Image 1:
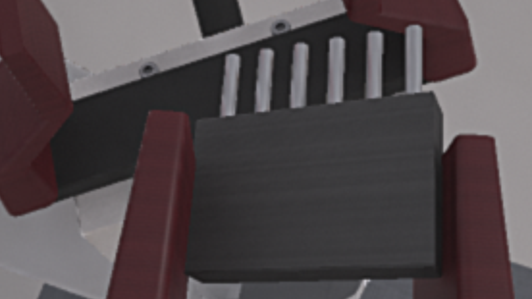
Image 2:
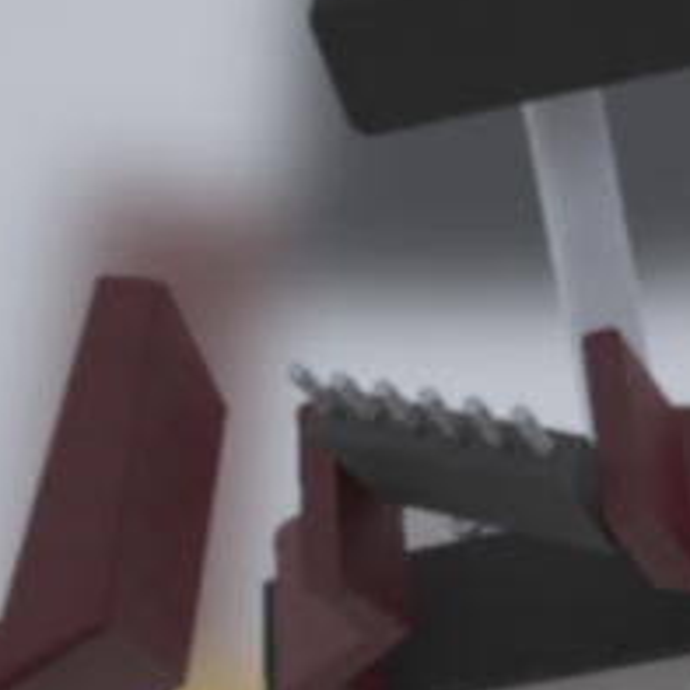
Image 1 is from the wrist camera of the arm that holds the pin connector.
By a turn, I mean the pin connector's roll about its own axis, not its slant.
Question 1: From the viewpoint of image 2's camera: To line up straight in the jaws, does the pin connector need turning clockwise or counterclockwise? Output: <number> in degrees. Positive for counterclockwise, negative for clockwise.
25
